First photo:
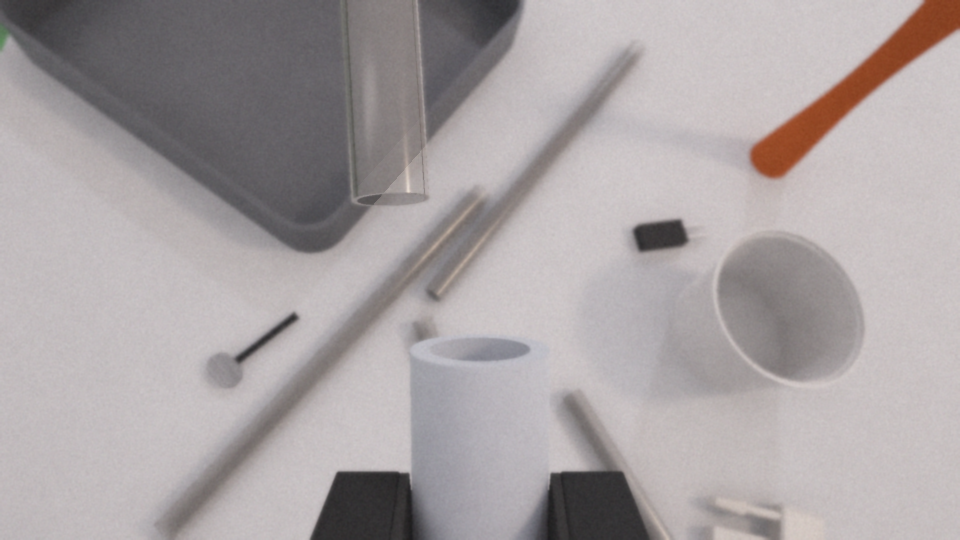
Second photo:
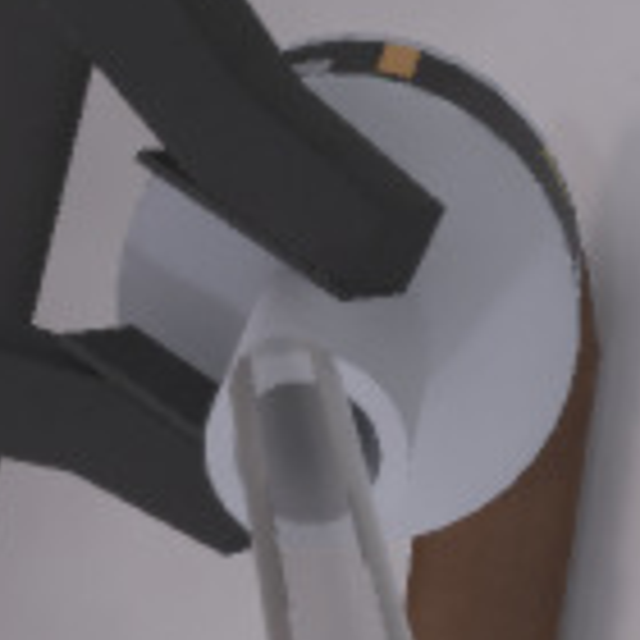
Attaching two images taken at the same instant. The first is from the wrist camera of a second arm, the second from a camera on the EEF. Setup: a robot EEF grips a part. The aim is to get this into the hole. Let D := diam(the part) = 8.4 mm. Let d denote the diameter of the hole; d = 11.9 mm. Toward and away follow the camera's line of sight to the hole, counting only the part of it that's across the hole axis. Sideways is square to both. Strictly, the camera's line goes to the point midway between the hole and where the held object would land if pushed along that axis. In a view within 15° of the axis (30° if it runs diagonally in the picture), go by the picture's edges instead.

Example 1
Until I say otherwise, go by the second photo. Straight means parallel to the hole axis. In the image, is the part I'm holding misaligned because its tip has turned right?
No
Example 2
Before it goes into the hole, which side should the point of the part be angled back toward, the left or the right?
It should be angled back toward the right.
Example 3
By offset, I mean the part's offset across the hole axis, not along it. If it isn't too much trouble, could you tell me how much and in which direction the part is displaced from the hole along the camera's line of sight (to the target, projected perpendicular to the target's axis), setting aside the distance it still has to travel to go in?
10.0 mm toward the camera
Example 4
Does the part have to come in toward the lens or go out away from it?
out
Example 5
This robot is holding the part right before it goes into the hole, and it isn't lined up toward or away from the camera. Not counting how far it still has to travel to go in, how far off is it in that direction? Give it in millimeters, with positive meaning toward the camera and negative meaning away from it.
+10.0 mm
